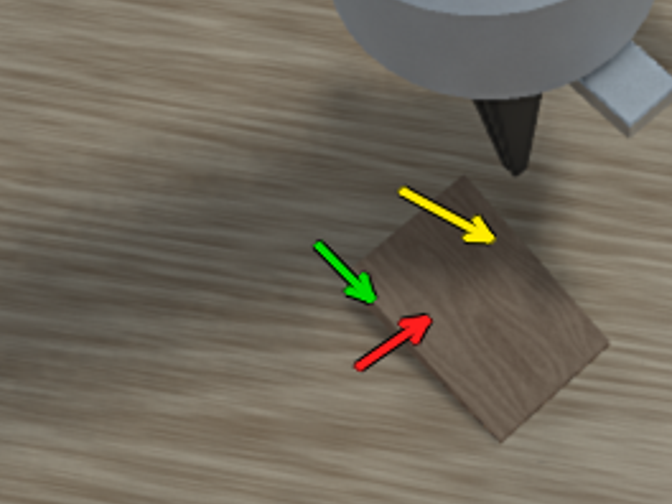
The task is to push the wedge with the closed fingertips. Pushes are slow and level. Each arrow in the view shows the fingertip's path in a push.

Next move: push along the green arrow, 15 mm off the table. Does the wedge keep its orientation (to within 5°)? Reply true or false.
false
